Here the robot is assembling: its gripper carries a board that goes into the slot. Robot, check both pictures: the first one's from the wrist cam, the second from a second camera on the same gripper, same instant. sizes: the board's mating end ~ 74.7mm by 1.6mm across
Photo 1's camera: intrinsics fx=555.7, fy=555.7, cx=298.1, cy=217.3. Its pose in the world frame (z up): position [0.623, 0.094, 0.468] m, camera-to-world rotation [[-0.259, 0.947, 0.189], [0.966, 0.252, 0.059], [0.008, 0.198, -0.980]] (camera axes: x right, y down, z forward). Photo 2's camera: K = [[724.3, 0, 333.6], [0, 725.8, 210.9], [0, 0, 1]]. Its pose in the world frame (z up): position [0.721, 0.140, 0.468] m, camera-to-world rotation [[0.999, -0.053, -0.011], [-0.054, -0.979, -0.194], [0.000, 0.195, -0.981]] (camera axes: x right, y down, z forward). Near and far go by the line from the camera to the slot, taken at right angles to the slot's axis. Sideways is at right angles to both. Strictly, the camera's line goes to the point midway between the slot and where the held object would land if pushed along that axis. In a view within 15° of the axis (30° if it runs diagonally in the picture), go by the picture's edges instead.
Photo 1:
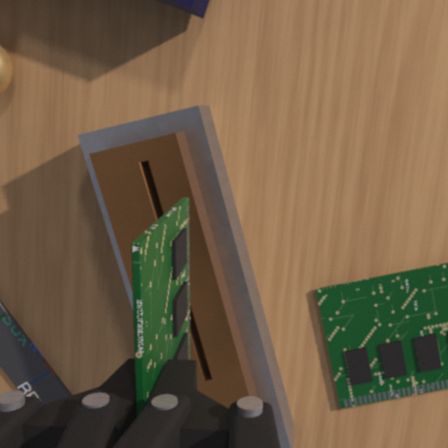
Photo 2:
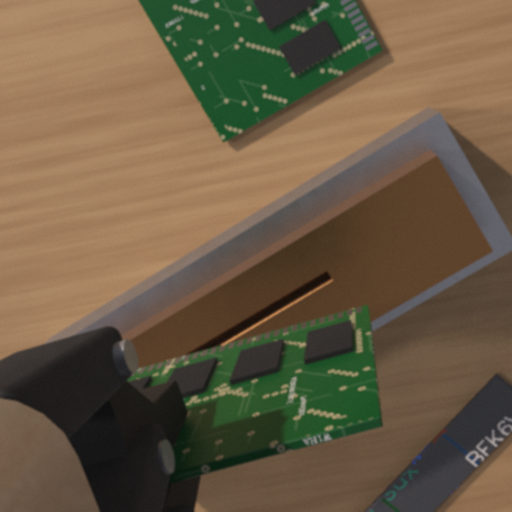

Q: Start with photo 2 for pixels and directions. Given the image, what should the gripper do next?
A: Roll the board 15 deg counterclockwise, as seen from its rear end. Move the board 11 mm to the far side. Then push it straight in.
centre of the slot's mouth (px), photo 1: (177, 275)
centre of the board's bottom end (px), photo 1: (187, 329)
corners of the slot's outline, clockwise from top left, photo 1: (140, 164), (148, 163), (211, 377), (204, 379)
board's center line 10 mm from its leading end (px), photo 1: (181, 343)
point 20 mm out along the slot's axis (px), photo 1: (163, 296)
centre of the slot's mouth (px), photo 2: (201, 351)
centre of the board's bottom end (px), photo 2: (201, 354)
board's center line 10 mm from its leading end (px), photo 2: (191, 372)
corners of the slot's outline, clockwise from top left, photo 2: (78, 418), (324, 272), (329, 281), (84, 426)
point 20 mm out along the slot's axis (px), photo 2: (185, 385)
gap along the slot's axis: 26 mm
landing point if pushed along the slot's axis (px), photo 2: (219, 314)
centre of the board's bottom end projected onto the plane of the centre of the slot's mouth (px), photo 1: (202, 298)
